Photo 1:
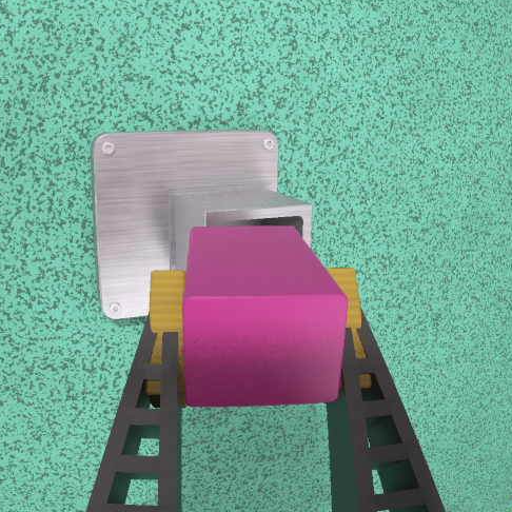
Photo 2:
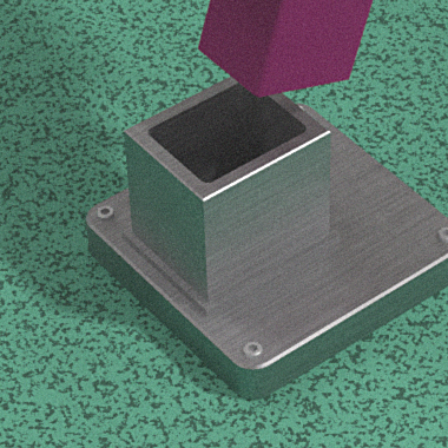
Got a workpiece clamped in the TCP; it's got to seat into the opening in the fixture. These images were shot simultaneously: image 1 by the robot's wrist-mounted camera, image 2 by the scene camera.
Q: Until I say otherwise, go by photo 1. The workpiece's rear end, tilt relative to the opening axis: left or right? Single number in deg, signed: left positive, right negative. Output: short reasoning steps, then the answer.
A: Tip at [242, 265]
50 mm back along its center line: [260, 336]
If it were straight, that would be at [332, 328]
The difference has a component of 66.8 px left
At about 4.19 px/mm, that's 66.8 / 4.19 = 15.9 mm
Its rear end leans asin(15.9 / 50) = 19° that way, so its tip points right
Answer: 19

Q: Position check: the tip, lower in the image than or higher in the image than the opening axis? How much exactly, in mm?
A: higher, 2.3 mm

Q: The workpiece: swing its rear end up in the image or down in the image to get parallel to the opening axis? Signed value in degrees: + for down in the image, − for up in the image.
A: 0
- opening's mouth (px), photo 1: [260, 254]
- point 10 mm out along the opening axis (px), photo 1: [273, 262]
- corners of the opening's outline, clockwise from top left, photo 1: [215, 221], [303, 215], [300, 284], [215, 295]
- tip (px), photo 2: [274, 64]
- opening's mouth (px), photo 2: [227, 130]
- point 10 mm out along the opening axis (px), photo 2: [226, 99]
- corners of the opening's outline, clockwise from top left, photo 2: [144, 131], [247, 78], [309, 129], [206, 185]
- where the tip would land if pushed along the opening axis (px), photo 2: [274, 113]
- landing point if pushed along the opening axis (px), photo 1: [224, 251]
